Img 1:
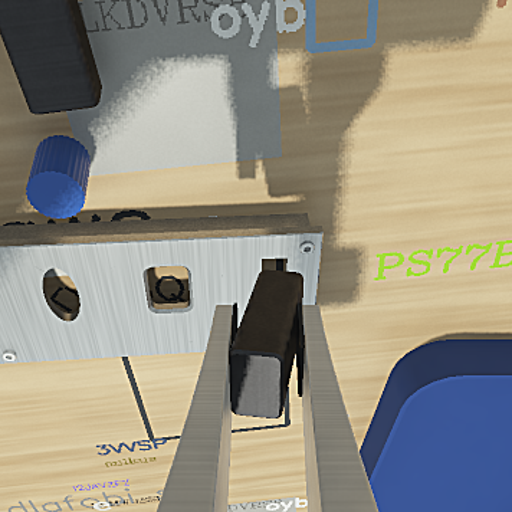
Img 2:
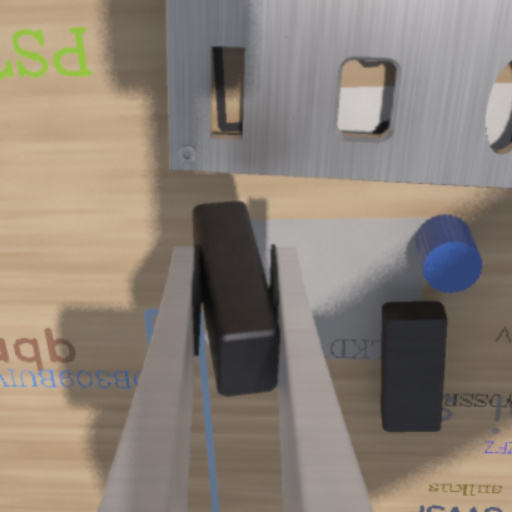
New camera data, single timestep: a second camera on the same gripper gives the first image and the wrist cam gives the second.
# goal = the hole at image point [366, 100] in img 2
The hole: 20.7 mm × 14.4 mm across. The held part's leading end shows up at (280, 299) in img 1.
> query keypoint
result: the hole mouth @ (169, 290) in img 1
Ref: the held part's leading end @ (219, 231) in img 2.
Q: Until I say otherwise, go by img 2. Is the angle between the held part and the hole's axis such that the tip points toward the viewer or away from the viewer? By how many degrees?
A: 15 degrees toward

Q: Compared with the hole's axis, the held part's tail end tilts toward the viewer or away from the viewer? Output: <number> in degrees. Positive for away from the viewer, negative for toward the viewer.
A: 15

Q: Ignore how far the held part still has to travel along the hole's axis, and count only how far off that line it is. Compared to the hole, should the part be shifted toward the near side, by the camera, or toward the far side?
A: Toward the near side, 26 mm.

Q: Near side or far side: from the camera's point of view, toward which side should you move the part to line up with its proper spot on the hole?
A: Near side

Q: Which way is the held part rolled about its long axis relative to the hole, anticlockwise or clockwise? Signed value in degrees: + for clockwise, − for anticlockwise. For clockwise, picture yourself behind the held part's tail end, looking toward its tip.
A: -1

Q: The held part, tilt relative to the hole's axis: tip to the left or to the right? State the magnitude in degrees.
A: 15 degrees left

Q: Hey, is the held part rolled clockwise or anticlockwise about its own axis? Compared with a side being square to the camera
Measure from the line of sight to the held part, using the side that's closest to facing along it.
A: Clockwise
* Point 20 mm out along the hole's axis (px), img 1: (168, 330)
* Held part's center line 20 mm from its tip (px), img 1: (270, 334)
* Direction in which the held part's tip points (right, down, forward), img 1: [0.15, -0.53, 0.83]
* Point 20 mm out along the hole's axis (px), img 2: (371, 122)
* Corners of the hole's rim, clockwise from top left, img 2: (343, 60), (398, 62), (389, 139), (336, 137)
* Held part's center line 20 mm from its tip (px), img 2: (231, 286)
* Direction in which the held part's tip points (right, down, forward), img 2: [-0.15, -0.69, 0.70]
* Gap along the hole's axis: 34 mm
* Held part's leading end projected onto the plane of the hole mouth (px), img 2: (233, 182)
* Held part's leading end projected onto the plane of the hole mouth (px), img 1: (269, 229)
